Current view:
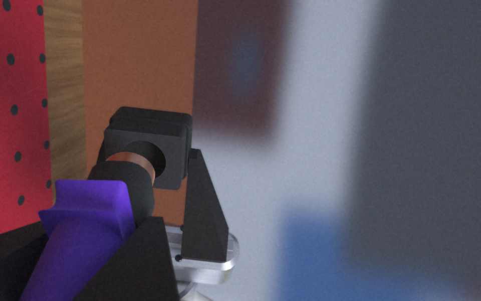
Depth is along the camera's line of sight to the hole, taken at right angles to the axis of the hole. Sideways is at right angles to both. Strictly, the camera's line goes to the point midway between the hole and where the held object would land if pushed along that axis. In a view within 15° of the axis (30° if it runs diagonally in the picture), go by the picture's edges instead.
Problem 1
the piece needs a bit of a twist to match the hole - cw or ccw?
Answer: cw
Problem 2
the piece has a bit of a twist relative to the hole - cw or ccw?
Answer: ccw
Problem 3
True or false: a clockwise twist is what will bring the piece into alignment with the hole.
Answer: True
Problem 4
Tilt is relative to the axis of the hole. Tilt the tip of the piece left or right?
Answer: Right
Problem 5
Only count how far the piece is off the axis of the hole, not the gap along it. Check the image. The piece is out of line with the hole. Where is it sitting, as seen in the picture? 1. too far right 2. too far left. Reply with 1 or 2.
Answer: 2
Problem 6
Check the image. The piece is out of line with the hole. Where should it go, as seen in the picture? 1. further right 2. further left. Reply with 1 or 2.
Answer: 1
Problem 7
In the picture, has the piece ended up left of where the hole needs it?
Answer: Yes
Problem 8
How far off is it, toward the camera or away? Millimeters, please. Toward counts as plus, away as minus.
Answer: +5 mm
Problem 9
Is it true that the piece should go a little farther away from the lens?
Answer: Yes
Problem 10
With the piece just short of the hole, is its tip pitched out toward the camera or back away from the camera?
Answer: Out toward the camera
